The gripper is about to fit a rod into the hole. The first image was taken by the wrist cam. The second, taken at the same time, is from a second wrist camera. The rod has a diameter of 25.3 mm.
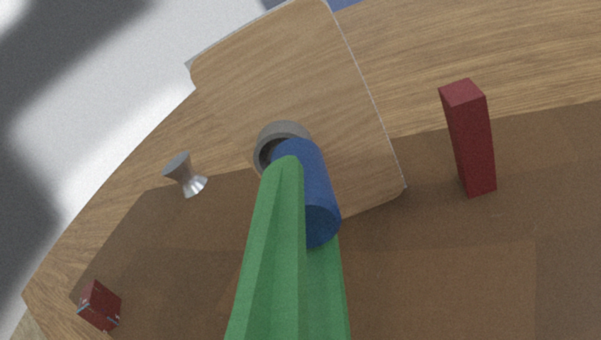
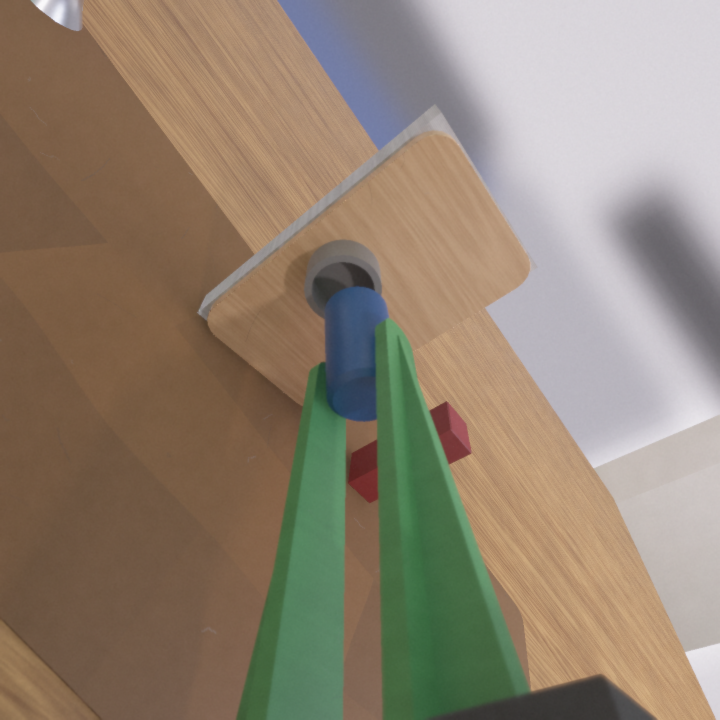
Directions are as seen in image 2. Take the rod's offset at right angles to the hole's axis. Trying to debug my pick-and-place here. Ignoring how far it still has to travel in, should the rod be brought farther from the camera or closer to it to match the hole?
Closer
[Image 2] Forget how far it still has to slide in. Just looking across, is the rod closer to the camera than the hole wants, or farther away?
farther away
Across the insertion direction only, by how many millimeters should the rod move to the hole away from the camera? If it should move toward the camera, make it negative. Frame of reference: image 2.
-6 mm
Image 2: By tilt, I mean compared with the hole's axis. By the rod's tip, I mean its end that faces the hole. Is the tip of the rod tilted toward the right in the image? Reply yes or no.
no
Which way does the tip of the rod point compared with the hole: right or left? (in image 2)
Left
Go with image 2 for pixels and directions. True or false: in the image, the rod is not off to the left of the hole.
True
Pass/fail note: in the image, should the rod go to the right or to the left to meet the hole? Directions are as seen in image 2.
To the left
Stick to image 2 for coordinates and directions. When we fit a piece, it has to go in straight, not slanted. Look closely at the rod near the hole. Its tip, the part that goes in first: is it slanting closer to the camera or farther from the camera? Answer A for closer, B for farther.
A
